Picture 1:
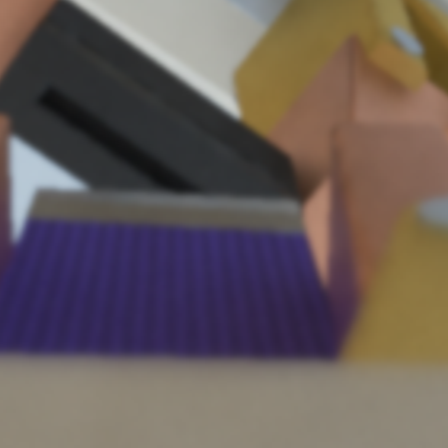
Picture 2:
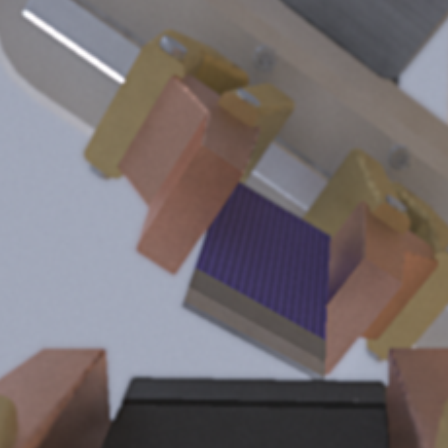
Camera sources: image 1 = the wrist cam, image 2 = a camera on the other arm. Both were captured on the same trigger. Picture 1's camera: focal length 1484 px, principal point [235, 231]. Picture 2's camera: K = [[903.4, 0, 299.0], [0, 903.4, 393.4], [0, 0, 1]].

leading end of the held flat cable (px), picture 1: [167, 200]
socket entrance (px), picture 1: [143, 163]
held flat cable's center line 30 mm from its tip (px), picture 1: [165, 310]
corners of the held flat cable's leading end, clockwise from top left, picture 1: [36, 186], [297, 201], [296, 213], [35, 199]
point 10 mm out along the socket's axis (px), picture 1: [138, 191]
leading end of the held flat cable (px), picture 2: [254, 342]
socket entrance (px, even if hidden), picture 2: [258, 413]
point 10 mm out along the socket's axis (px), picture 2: [265, 372]
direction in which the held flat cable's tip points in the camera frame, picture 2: [-0.05, 0.55, -0.83]
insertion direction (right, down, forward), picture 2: [-0.05, 0.52, -0.85]
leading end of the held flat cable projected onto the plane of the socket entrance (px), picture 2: [242, 399]
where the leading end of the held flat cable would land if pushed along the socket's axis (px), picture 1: [171, 158]
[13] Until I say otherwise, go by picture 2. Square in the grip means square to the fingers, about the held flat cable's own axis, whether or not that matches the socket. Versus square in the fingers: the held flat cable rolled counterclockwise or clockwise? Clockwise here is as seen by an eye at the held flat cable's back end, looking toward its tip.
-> clockwise
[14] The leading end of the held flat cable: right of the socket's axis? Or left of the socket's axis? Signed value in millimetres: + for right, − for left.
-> -2.2
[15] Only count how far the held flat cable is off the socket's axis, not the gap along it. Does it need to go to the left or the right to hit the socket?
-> right
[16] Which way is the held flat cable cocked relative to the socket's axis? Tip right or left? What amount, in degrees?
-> right, 1 degree
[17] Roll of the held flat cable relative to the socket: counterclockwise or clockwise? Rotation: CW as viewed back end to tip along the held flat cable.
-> counterclockwise
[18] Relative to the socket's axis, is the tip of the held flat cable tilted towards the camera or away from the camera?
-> away
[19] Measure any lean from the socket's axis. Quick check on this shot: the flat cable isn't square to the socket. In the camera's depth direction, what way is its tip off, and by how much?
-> Away from the camera, 2°
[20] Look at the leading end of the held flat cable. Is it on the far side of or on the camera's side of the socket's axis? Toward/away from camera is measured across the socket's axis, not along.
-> camera's side
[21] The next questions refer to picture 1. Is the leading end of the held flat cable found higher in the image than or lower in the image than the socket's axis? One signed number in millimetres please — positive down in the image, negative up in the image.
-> -0.5
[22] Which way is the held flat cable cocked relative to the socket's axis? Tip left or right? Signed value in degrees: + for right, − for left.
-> -1
